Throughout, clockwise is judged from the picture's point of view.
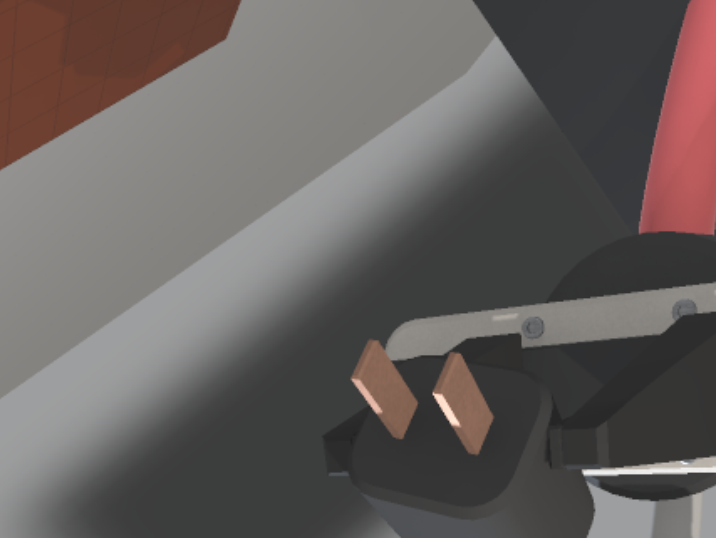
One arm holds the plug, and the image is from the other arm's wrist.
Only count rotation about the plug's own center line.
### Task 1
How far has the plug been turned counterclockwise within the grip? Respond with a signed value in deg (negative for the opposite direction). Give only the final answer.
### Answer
-11

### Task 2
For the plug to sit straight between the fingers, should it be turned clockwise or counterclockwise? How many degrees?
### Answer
counterclockwise, 11°
